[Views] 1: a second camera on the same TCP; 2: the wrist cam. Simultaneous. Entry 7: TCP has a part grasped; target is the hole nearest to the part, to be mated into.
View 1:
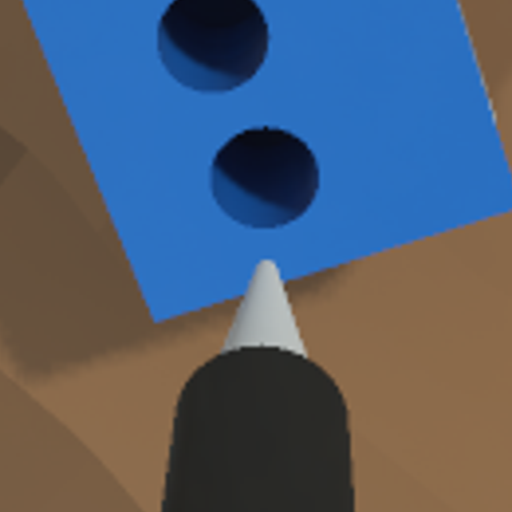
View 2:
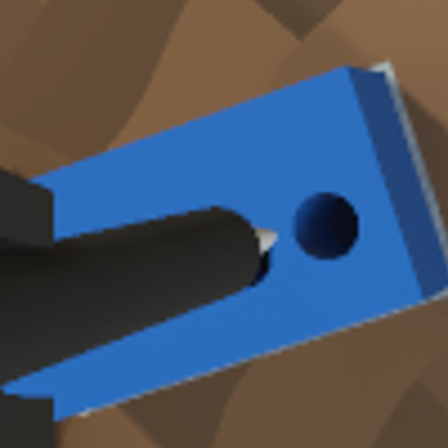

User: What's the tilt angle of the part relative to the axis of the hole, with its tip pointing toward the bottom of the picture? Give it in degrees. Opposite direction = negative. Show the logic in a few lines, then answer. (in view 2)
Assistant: Tip at (271, 236)
50 mm back along its center line: (145, 273)
If it were straight, that would be at (145, 263)
The difference has a component of 10.5 px toward the bottom of the picture
At about 9.7 px/mm, that's 10.5 / 9.7 = 1.1 mm
Its tail end leans asin(1.1 / 50) = 1° that way, so its tip points toward the top of the picture
Final answer: -1
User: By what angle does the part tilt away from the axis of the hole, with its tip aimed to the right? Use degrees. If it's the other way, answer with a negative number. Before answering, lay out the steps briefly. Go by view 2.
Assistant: Tip at (271, 236)
50 mm back along its center line: (145, 273)
If it were straight, that would be at (145, 263)
The difference has a component of 0.0 px to the right
At about 9.28 px/mm, that's 0.0 / 9.28 = 0.0 mm
Its tail end leans asin(0.0 / 50) = 0° that way
Final answer: 0
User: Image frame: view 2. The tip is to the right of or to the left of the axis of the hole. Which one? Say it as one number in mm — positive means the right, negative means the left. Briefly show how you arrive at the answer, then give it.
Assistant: Tip at (271, 236), hole at (326, 226)
Gap along the axis ≈ 24.8 mm
Pushed straight in, it lands at (315, 226)
Its miss has a component of 10.3 px to the left
Scale that way ≈ 6.75 px/mm
Offset = 10.3 / 6.75 = 1.5 mm
Final answer: -1.5
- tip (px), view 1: (266, 269)
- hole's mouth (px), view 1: (264, 178)
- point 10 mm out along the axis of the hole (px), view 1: (265, 218)
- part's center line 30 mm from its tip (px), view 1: (259, 469)
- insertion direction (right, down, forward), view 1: [0.13, -0.39, 0.91]
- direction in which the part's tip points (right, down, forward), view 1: [0.15, -0.39, 0.91]
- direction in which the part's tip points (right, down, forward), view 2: [0.17, -0.19, 0.97]
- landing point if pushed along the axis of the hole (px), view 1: (264, 162)
